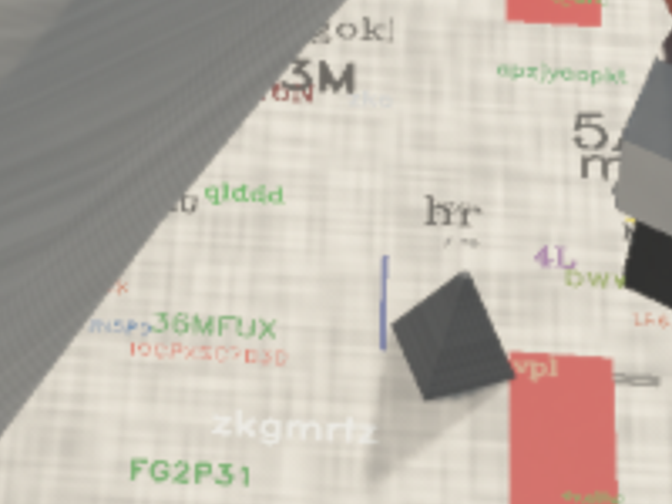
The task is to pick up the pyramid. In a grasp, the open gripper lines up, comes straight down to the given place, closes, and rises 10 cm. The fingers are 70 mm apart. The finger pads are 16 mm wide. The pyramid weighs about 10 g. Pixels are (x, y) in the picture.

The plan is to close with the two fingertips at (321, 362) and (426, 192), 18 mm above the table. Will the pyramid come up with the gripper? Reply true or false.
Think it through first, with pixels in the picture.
Way in: clear.
Between the pads: nothing. They close 8 mm to the side of it.
Answer: false
